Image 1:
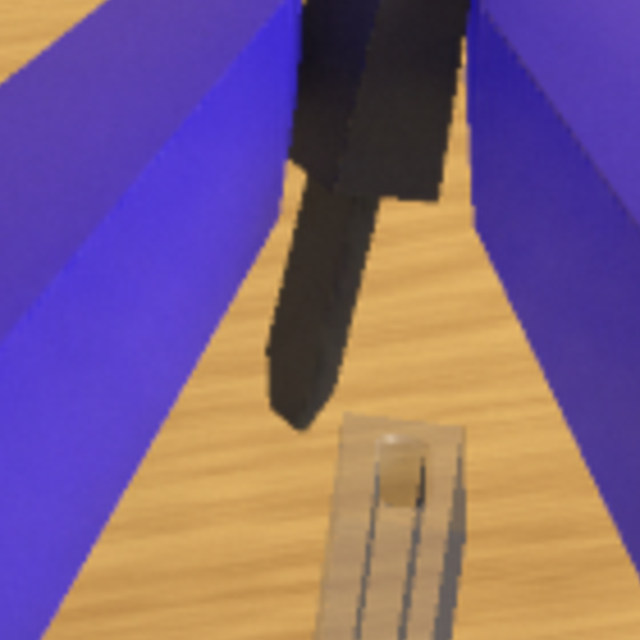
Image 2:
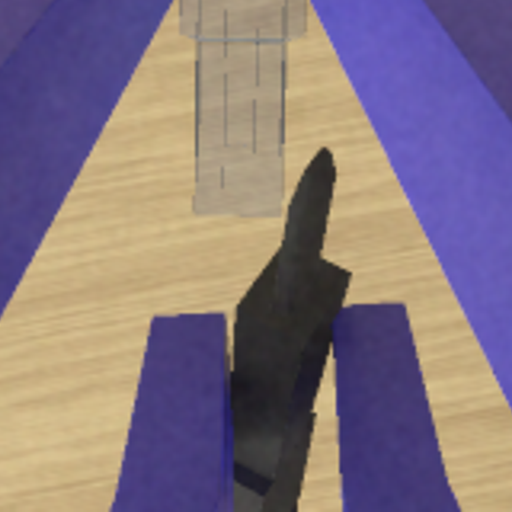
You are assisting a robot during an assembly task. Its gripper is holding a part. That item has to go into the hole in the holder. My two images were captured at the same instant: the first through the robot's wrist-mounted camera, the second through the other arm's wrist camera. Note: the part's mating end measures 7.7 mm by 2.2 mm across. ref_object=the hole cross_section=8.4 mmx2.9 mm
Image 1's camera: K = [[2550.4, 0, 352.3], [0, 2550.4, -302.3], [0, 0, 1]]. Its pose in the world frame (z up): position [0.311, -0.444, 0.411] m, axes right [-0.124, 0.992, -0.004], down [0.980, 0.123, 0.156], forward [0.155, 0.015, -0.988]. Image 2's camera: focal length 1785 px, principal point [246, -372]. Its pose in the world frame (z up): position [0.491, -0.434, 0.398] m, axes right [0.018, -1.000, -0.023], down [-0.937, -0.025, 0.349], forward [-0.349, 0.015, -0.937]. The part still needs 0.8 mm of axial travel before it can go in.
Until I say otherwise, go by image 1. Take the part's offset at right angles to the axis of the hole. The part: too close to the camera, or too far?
Too far

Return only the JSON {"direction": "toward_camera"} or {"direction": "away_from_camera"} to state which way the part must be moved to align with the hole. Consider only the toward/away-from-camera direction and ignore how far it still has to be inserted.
{"direction": "toward_camera"}

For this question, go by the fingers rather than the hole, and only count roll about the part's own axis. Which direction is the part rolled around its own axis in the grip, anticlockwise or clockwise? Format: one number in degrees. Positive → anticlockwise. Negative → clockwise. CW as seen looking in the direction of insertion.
28

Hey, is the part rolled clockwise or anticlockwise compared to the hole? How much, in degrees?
Anticlockwise, 27 deg

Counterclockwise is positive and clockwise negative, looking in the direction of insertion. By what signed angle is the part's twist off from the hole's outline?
+27°

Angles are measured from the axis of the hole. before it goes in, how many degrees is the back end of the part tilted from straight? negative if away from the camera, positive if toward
-8°

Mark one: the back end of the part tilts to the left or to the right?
right

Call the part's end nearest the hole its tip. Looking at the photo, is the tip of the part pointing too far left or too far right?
It's pointing too far left.

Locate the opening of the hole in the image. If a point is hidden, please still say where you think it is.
[402, 470]

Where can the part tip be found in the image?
[288, 417]

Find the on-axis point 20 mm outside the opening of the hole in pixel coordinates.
[443, 176]

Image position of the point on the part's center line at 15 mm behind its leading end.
[341, 195]

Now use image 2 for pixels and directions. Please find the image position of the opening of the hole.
[238, 172]

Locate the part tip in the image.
[318, 161]

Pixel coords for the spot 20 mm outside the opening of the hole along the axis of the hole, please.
[235, 349]

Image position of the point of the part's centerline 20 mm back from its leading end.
[290, 313]

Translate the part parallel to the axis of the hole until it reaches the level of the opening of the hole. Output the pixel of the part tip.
[318, 153]

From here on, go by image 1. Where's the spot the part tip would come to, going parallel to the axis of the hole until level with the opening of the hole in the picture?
[286, 429]

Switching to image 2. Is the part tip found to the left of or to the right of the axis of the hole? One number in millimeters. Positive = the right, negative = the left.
7.5

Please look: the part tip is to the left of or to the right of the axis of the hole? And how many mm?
Right, 7.5 mm

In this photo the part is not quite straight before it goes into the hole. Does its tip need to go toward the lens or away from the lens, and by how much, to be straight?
Away from the lens, 8°

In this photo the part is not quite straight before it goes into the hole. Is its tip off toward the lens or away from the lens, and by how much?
Toward the lens, 8°
